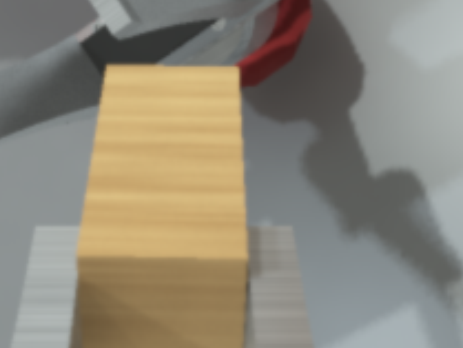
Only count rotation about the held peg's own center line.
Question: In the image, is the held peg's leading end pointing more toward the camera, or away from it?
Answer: away
